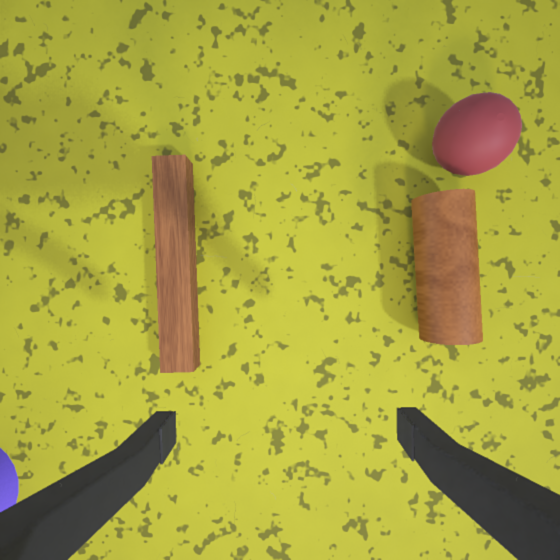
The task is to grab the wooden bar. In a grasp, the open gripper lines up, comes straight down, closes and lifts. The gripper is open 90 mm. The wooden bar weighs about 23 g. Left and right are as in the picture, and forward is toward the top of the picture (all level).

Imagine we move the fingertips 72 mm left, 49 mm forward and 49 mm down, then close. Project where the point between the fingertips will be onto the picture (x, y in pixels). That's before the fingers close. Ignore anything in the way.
[158, 297]

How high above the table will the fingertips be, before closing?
23 mm

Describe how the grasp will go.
The fingers miss it, and close on air.
